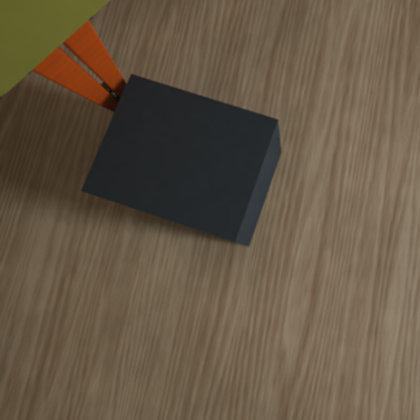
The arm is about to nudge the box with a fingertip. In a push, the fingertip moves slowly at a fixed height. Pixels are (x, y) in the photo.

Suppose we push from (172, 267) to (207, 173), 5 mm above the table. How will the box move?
It slides along with almost no turn.

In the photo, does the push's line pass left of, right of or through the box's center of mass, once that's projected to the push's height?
Through it

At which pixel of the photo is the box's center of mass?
(196, 169)

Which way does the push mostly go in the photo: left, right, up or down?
up
